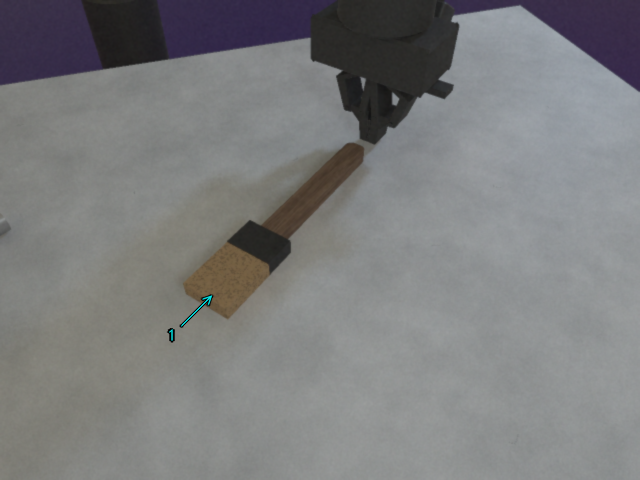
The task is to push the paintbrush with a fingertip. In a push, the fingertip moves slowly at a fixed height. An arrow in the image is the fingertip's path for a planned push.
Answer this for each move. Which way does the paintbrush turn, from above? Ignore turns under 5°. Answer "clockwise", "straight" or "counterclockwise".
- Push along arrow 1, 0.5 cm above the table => straight
